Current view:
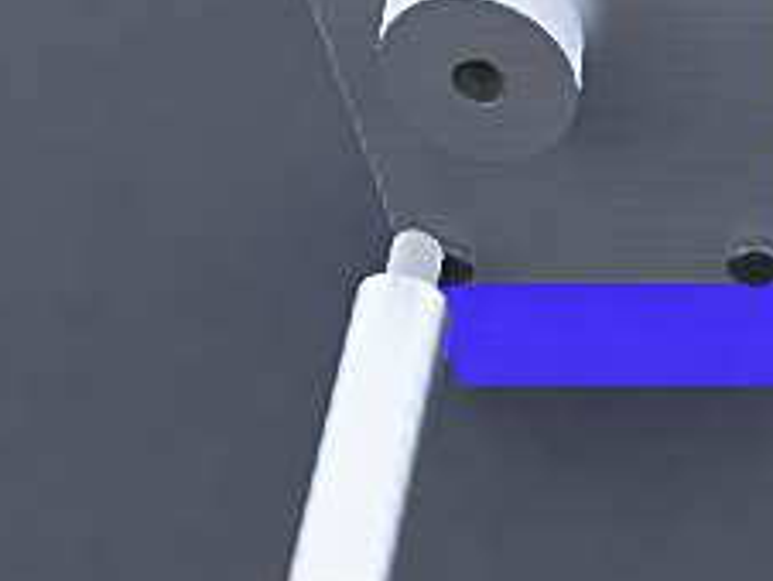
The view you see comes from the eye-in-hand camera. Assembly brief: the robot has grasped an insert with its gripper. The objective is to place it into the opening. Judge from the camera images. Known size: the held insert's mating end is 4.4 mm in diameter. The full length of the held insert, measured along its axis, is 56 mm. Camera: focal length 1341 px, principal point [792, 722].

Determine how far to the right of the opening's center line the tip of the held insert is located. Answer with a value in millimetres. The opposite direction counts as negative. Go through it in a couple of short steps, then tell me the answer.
Leading end at [418, 247], opening at [478, 83]
Gap along the axis ≈ 21.4 mm
Pushed straight in, it lands at [443, 78]
Its miss has a component of 36.1 px to the left
Scale that way ≈ 10.85 px/mm
Offset = 36.1 / 10.85 = 3.3 mm
So: -3.3
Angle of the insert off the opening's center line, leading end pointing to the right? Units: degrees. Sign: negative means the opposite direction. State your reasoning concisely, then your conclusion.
Leading end at [418, 247]
30 mm back along its center line: [356, 527]
If it were straight, that would be at [376, 531]
The difference has a component of 21.0 px to the left
At about 12.95 px/mm, that's 21.0 / 12.95 = 1.6 mm
Its tail end leans asin(1.6 / 30) = 3° that way, so its leading end points to the right
So: 3
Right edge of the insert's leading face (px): [443, 254]
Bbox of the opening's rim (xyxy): [452, 61, 505, 104]
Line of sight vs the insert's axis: 49 deg
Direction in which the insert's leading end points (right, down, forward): [0.05, -0.91, 0.42]
